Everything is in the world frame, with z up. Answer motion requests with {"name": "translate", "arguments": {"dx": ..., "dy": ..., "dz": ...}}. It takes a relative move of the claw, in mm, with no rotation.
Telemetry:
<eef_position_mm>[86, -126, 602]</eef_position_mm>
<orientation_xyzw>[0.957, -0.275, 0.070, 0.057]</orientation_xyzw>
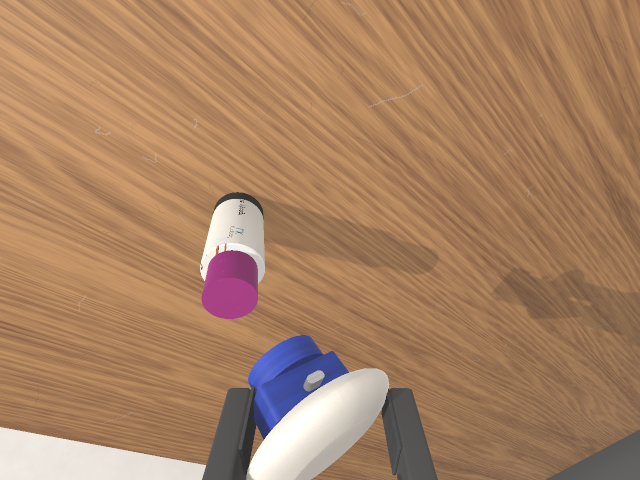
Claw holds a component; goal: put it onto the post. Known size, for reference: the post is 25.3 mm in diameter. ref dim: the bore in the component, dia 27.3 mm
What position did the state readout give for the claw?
[86, -126, 602]
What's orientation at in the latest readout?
[0.957, -0.275, 0.070, 0.057]
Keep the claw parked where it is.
{"name": "translate", "arguments": {"dx": 0, "dy": 0, "dz": 0}}
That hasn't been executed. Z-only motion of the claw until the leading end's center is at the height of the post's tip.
{"name": "translate", "arguments": {"dx": 0, "dy": 0, "dz": -32}}
